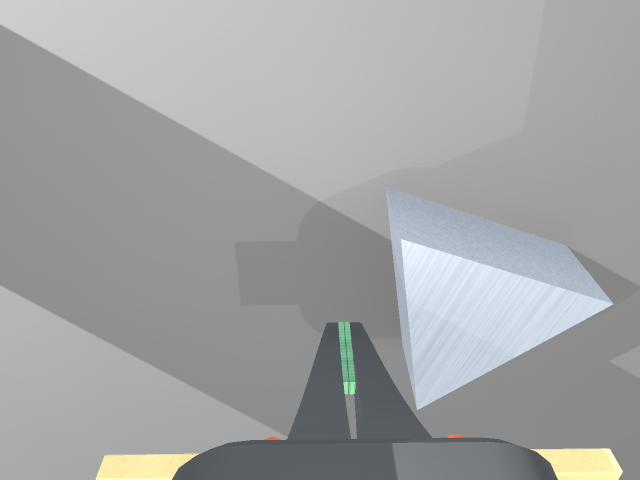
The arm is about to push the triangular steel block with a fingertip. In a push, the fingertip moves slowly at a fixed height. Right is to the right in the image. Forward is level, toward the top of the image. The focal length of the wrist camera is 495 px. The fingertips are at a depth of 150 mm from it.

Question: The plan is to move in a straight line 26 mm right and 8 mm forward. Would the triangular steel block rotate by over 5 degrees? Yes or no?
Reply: No

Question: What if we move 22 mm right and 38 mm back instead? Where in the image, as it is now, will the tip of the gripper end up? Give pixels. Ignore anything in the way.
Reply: (405, 410)
